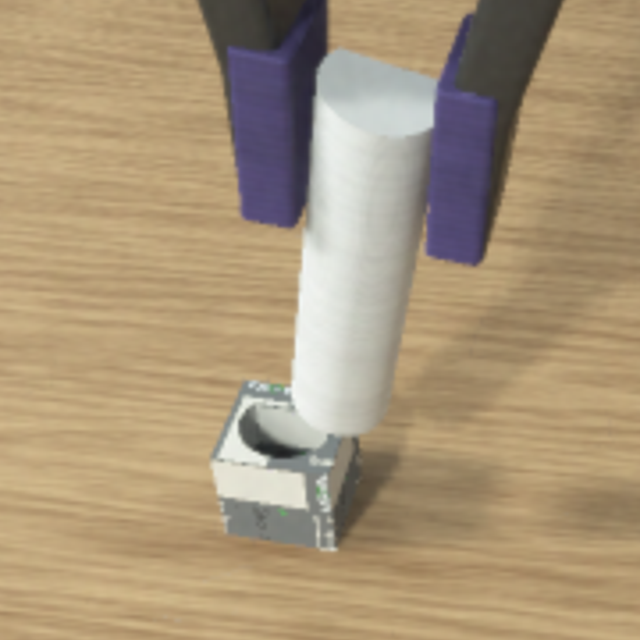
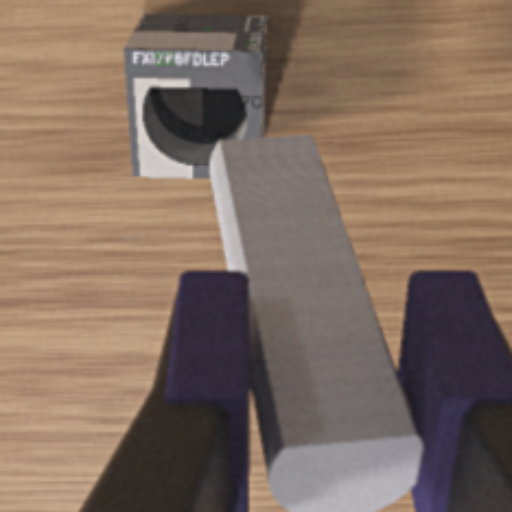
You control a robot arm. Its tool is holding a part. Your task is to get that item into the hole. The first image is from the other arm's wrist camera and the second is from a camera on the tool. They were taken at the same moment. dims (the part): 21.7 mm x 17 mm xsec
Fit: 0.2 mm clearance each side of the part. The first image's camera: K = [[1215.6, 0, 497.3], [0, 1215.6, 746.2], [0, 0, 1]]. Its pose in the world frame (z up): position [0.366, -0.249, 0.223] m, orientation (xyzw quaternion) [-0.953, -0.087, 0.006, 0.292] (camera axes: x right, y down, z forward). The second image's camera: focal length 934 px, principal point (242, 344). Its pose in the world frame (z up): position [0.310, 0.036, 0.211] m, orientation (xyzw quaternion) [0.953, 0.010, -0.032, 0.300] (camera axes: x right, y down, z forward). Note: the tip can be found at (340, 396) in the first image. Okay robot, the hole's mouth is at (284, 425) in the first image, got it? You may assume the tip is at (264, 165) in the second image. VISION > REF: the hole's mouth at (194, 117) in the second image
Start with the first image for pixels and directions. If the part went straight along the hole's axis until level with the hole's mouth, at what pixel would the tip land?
(345, 446)

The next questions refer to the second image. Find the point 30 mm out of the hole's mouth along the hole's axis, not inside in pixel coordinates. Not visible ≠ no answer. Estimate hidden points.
(176, 178)

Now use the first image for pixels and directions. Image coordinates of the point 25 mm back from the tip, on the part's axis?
(351, 316)

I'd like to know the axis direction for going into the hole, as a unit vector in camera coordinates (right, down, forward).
[-0.04, 0.56, 0.83]

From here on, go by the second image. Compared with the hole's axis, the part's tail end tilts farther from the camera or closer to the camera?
farther

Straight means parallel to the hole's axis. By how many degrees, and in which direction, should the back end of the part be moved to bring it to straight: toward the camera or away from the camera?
6°, toward the camera

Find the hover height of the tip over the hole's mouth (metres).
0.015

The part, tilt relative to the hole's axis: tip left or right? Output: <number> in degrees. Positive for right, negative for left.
-13

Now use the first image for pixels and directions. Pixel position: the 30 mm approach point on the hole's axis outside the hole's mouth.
(270, 317)

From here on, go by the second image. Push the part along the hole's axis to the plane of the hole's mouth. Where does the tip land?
(268, 136)

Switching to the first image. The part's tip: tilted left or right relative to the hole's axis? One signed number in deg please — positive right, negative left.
-8
